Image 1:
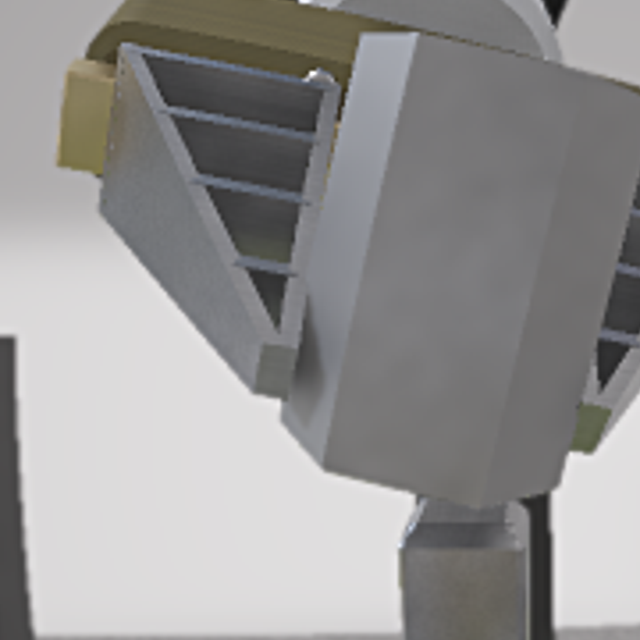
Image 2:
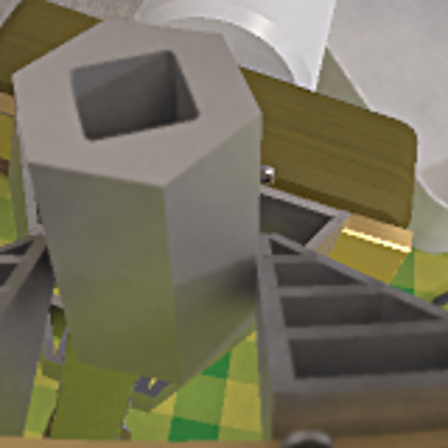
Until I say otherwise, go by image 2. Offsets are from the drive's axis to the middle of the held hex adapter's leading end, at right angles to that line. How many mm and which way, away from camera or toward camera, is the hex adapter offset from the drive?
2.7 mm toward the camera.
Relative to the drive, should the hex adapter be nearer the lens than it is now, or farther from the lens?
Farther
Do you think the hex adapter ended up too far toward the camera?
Yes
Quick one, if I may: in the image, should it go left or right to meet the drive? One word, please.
left
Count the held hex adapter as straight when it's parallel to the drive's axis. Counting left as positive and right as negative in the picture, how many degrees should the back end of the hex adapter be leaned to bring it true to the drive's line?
-13.9°
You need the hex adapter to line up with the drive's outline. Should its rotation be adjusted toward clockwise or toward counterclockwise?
It should be adjusted toward clockwise.
